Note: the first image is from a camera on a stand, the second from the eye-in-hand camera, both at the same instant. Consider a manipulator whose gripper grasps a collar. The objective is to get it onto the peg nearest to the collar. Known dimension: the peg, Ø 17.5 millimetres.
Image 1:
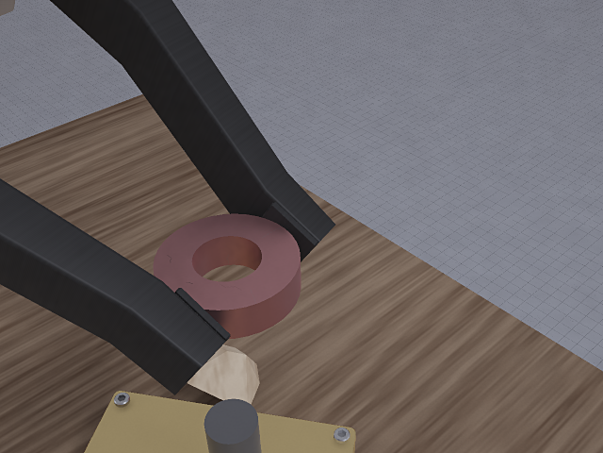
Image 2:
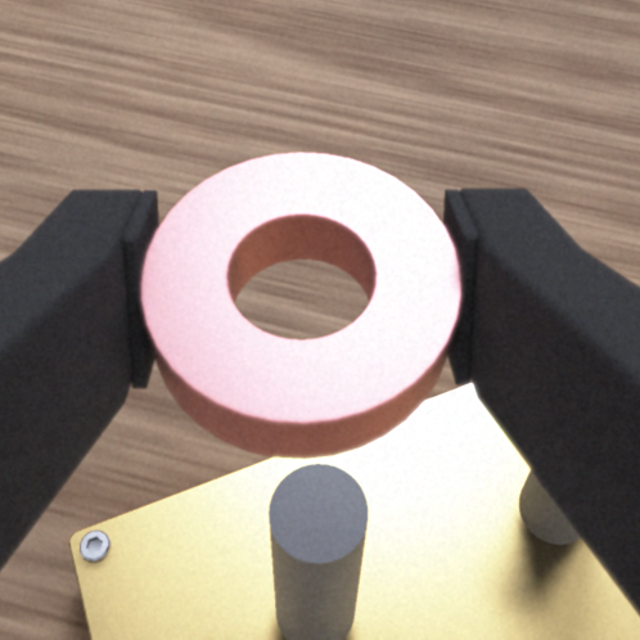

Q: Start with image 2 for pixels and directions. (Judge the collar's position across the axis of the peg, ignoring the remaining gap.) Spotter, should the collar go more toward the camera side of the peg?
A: Yes

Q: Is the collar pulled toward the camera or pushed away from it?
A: pushed

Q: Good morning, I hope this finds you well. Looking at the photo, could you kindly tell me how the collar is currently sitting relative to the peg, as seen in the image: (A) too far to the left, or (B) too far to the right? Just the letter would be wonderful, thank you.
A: A

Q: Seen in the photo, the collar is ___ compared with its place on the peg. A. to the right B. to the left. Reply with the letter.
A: B
